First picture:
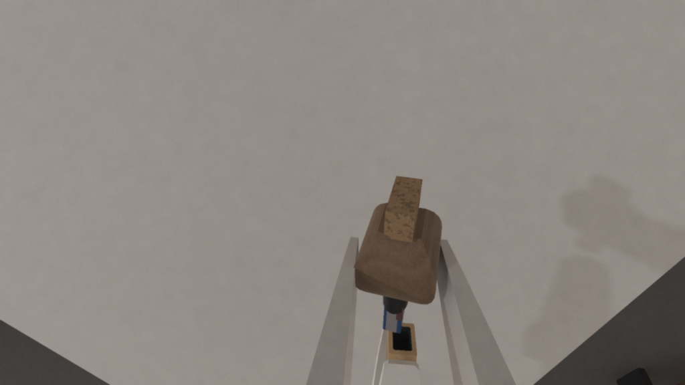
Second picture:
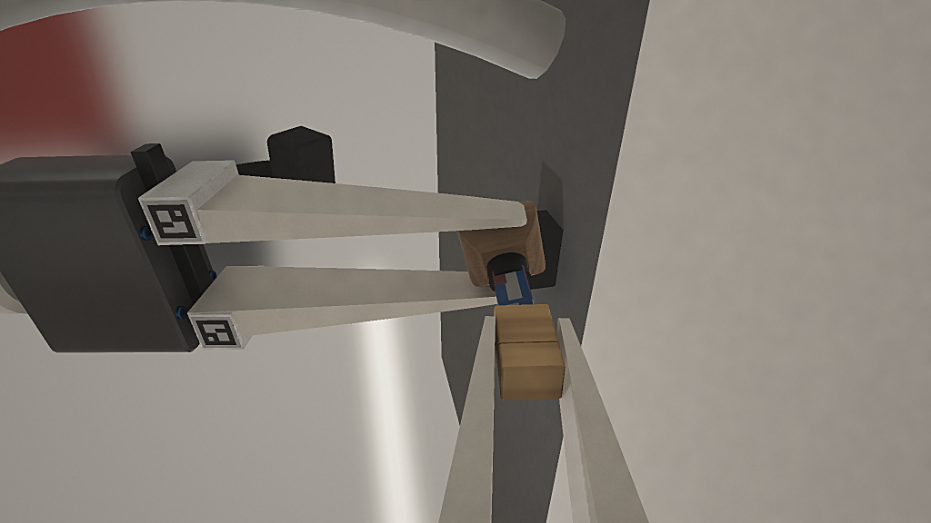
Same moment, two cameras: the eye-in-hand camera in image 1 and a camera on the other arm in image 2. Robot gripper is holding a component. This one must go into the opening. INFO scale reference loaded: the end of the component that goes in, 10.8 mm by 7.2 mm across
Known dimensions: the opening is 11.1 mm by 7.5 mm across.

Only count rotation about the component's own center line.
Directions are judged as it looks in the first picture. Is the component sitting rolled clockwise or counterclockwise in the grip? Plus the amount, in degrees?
clockwise, 11 degrees
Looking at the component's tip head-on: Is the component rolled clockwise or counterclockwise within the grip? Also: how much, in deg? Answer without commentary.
counterclockwise, 11 degrees
